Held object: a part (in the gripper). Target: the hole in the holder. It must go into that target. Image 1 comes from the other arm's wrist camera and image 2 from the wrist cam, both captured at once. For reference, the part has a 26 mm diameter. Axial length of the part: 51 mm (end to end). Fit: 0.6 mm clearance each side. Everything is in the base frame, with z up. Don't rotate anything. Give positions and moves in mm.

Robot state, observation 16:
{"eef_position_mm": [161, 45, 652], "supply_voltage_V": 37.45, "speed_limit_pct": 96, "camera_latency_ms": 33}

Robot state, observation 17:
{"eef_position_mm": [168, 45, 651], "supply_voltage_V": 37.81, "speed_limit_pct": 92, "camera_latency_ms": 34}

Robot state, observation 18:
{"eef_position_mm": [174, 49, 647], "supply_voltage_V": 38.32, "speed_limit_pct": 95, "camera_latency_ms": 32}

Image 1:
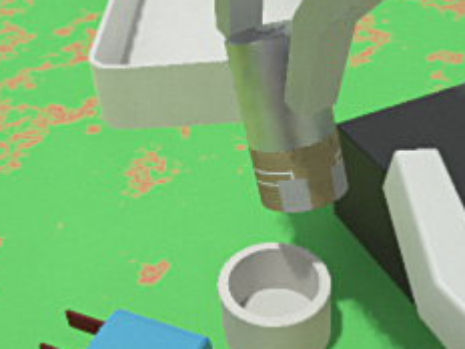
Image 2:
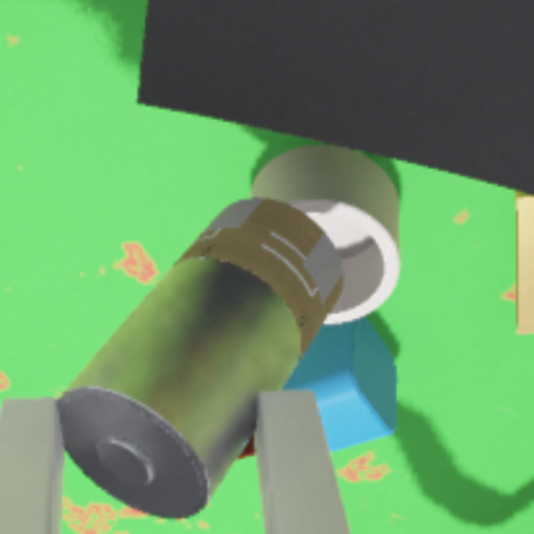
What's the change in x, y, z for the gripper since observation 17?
[6, 4, -4]
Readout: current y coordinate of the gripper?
49
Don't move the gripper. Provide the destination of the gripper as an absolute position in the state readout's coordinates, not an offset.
[174, 49, 647]
